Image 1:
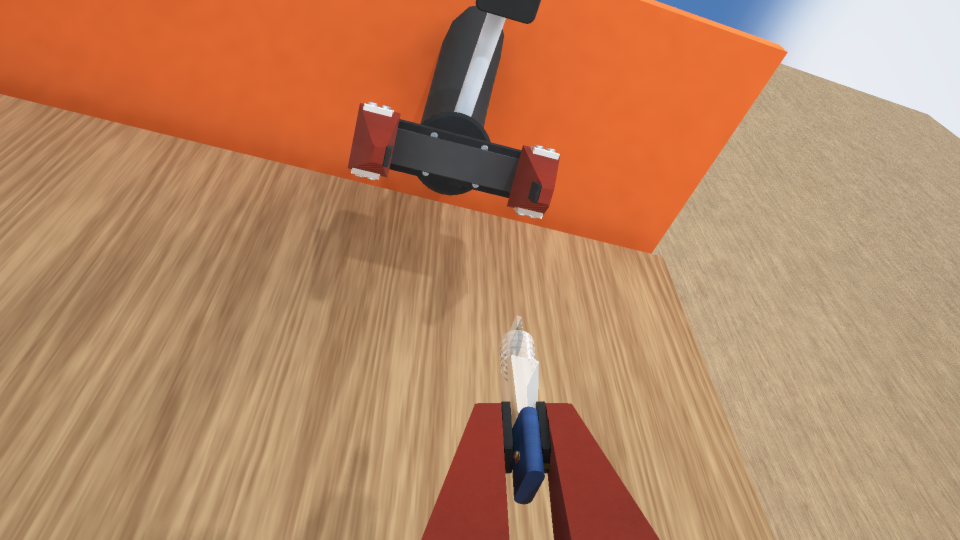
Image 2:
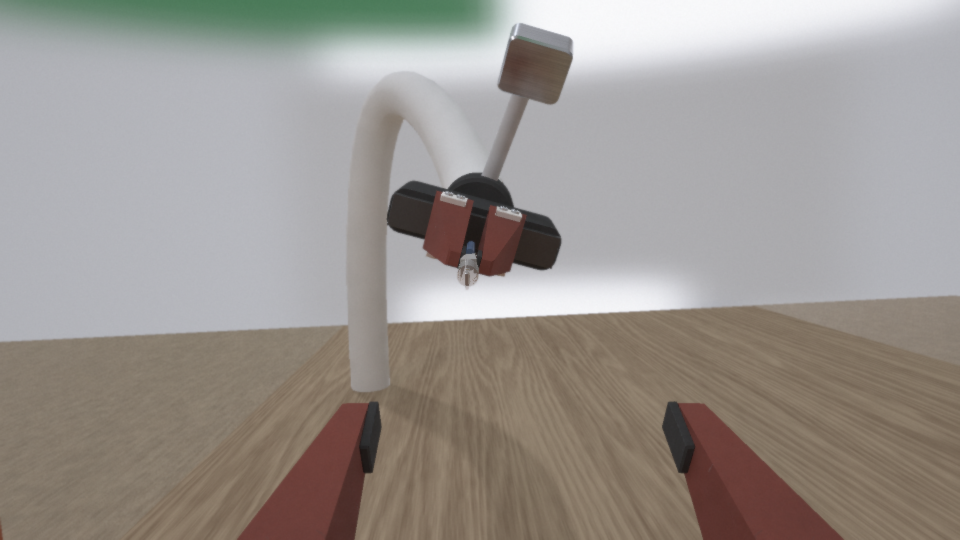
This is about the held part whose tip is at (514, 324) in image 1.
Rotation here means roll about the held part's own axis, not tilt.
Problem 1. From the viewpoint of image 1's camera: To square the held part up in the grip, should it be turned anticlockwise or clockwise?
anticlockwise

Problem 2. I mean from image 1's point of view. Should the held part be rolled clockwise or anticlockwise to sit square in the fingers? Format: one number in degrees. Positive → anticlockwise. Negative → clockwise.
17

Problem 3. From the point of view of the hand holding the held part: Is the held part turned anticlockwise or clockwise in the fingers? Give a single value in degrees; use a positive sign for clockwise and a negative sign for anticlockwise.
17

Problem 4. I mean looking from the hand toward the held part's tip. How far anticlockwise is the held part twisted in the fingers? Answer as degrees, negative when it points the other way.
-17
